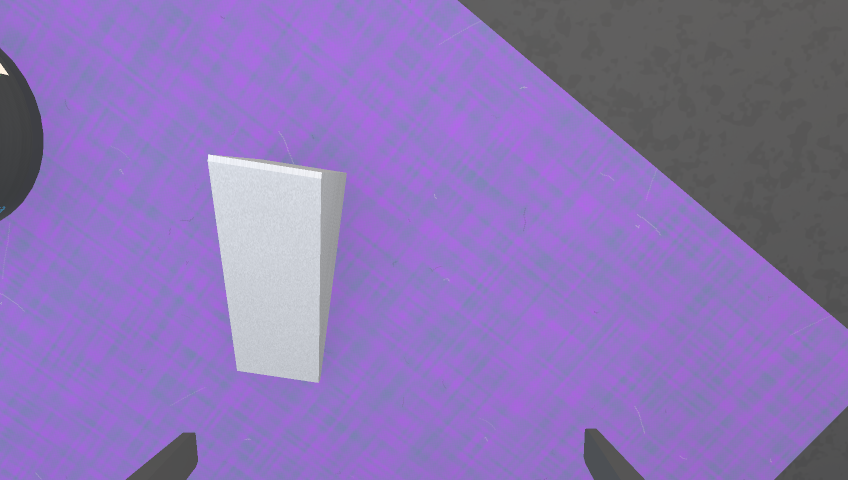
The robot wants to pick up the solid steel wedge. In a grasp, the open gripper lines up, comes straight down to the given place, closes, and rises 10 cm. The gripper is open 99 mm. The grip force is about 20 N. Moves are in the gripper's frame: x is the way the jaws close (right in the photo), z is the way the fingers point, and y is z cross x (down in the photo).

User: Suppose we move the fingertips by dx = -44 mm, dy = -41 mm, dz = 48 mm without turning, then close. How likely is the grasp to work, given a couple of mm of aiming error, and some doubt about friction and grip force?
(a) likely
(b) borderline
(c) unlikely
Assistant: b

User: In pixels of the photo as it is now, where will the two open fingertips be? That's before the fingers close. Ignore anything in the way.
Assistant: (132, 256) and (413, 253)

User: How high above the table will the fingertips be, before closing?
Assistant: 28 mm
